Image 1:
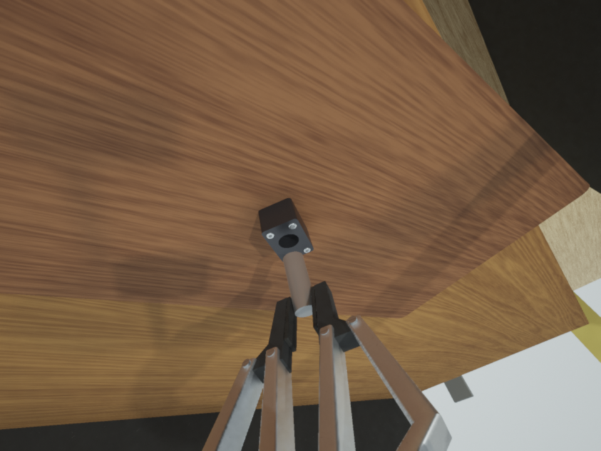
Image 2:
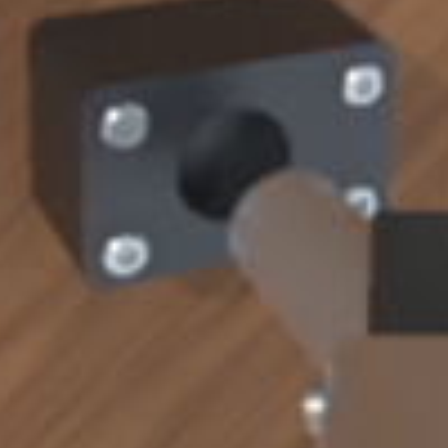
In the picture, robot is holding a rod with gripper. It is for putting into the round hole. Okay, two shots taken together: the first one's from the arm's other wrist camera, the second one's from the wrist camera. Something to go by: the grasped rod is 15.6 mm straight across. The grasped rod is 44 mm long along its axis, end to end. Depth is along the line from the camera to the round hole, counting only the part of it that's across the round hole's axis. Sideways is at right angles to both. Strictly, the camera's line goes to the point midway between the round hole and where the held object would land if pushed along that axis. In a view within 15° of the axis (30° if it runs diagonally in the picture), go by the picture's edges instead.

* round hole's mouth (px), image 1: x=288, y=241
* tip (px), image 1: x=292, y=258
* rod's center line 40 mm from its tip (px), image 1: x=305, y=306
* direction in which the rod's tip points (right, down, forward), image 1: [-0.22, -0.70, 0.68]
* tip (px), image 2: x=285, y=225
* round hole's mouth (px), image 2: x=234, y=165
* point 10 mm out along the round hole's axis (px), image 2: x=263, y=198
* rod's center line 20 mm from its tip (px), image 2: x=356, y=304
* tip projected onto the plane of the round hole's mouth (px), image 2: x=233, y=165
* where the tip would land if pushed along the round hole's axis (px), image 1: x=288, y=241
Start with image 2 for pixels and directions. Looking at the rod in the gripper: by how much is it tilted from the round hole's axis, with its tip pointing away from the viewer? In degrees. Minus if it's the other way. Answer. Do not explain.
0
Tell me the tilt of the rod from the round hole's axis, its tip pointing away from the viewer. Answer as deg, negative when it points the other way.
0
